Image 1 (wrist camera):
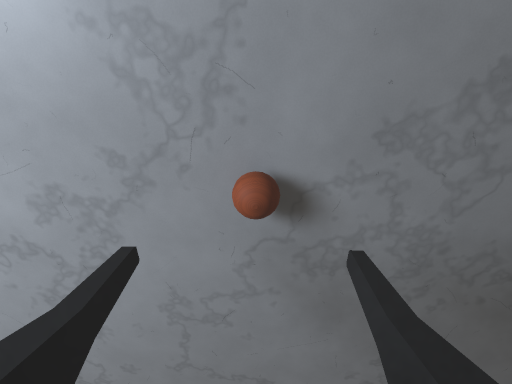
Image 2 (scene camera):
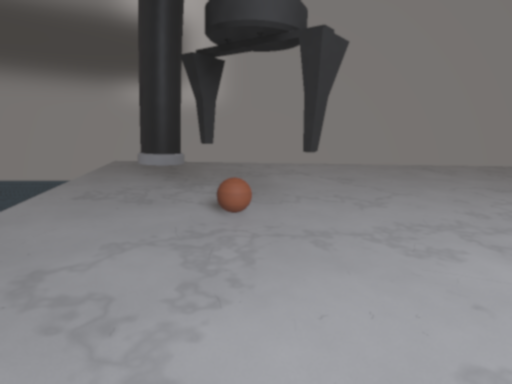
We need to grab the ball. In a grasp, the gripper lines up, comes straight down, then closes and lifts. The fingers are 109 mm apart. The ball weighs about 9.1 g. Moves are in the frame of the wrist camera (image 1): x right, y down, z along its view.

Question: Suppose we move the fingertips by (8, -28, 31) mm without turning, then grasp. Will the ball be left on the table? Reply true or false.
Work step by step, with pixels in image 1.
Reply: Open fingertips: (173, 198) and (342, 201)
Their height above the table: 16 mm
Way in: clear.
The fingers overlap it by 15 mm from their tips.
Width at the pads: 30 mm
Once gripped, the pads press on it about 10° from head-on.
Weight: about 9.1 g
Center of mass: (256, 195), 3 mm horizontally from the middle of where it's gripped
The pads can hold that.
Answer: false
